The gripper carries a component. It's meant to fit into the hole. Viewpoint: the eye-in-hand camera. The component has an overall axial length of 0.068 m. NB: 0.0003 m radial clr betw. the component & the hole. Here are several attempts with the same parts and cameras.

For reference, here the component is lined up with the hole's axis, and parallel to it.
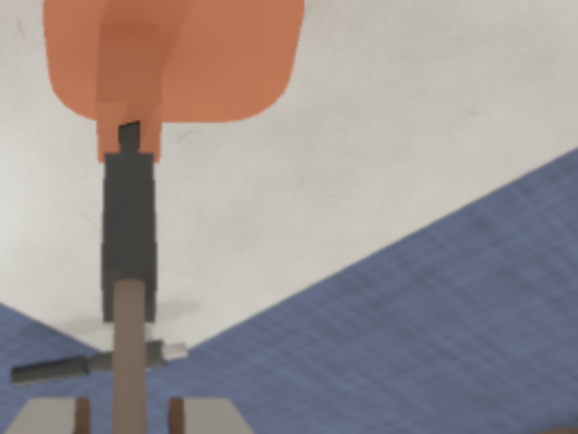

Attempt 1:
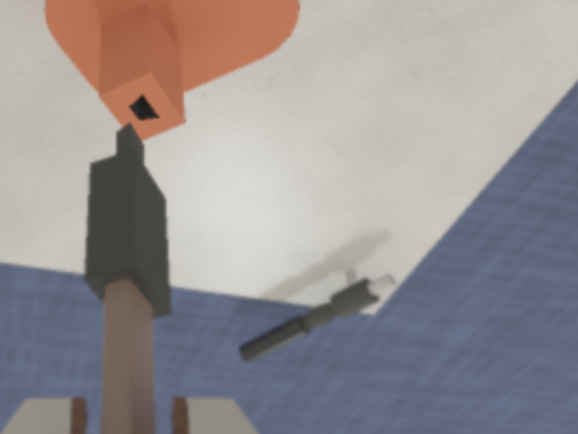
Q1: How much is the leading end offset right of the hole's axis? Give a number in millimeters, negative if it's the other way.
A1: -2.1
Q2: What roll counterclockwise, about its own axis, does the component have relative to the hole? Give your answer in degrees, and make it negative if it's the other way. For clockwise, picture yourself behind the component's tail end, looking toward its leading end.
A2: -5
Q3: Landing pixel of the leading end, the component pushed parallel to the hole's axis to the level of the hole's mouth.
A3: (128, 89)

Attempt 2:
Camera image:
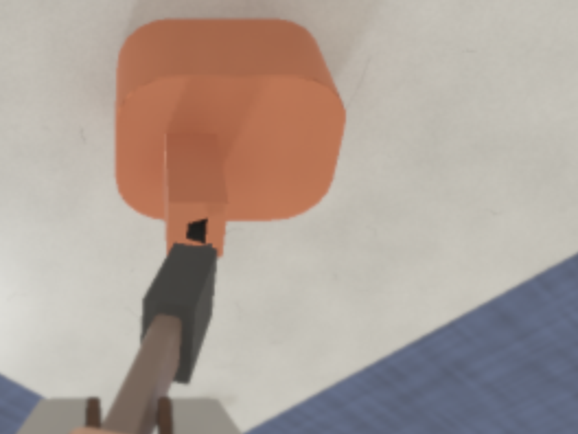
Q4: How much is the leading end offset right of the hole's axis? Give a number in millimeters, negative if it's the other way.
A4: 0.6
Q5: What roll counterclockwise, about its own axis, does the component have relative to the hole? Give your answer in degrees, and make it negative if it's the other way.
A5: 0
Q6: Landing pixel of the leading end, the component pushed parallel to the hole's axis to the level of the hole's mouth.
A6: (201, 236)
